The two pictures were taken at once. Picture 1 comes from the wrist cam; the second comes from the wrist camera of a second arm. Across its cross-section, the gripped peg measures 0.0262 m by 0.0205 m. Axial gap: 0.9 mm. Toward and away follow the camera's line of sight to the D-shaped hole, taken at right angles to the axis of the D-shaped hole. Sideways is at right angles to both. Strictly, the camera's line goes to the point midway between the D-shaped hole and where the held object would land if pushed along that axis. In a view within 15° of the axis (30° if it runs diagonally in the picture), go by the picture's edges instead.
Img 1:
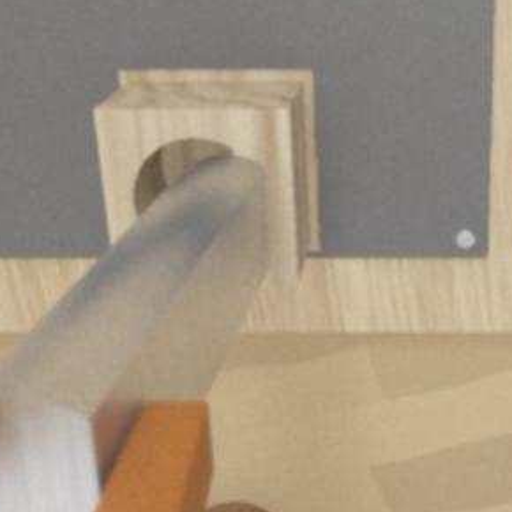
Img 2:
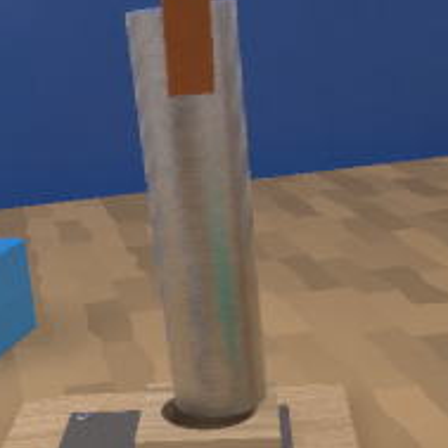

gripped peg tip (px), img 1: (231,217)
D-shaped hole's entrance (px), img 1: (199,201)
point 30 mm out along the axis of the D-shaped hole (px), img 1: (163,258)
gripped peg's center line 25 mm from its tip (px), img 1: (201,260)
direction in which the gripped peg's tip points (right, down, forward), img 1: [0.03, -0.33, 0.94]
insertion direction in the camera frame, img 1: [0.00, -0.37, 0.93]
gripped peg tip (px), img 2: (220,396)
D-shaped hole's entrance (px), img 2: (209,408)
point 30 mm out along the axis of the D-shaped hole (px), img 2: (202,305)
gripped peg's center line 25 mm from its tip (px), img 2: (211,313)
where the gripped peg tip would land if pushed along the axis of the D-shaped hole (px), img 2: (220,398)
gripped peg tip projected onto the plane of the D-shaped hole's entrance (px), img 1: (231,215)
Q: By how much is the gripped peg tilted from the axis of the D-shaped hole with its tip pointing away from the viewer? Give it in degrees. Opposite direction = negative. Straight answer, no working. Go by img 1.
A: +1
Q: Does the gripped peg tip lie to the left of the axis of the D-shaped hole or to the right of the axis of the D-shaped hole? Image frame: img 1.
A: right
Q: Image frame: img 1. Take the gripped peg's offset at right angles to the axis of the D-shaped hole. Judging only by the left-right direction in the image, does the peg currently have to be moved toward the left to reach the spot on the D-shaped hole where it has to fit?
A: Yes
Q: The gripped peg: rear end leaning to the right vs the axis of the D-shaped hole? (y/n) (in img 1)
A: no
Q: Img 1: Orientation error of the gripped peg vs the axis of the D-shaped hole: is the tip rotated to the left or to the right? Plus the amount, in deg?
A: 3 degrees right
